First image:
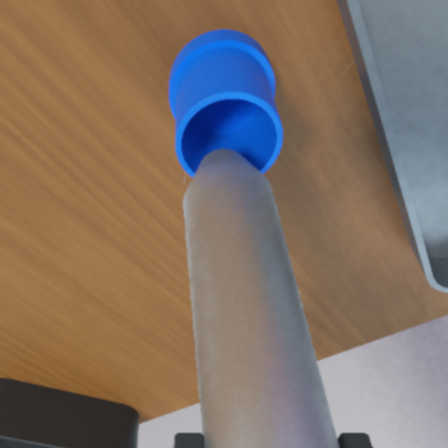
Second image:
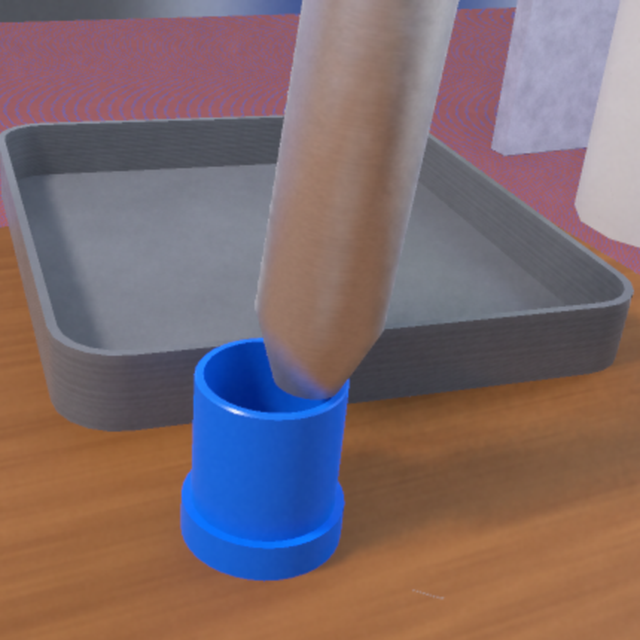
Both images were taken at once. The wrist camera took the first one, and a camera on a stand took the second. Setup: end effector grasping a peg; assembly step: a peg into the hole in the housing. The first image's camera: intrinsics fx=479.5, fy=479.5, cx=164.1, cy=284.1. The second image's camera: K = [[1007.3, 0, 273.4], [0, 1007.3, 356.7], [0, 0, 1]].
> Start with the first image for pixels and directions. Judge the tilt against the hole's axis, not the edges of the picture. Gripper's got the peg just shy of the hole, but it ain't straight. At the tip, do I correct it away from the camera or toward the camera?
Away
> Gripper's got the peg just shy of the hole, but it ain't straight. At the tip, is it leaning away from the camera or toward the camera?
Toward
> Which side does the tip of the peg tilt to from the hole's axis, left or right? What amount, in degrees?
2° left
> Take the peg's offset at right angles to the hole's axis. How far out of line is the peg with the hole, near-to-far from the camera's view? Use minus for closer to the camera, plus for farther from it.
+6.9 mm
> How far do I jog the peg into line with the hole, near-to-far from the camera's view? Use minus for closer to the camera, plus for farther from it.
-6.9 mm
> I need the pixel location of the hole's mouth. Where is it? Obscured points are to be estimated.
[228, 144]
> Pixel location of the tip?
[221, 167]
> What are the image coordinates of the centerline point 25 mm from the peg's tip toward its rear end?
[231, 226]
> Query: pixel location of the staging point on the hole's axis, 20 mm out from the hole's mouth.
[234, 185]
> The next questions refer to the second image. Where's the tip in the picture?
[306, 381]
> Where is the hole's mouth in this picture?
[272, 375]
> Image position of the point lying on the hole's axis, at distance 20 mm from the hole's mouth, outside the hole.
[279, 285]
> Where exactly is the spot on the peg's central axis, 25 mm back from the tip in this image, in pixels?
[329, 266]
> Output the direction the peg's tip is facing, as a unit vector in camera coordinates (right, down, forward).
[-0.15, 0.87, 0.47]
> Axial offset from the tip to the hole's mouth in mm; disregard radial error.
0.7 mm
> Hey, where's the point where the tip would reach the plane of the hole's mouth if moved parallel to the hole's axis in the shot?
[306, 384]
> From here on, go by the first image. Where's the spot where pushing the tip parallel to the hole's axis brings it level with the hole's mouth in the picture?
[221, 165]
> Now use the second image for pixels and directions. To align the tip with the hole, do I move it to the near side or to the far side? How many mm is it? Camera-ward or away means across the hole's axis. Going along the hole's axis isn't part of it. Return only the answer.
2.6 mm to the far side
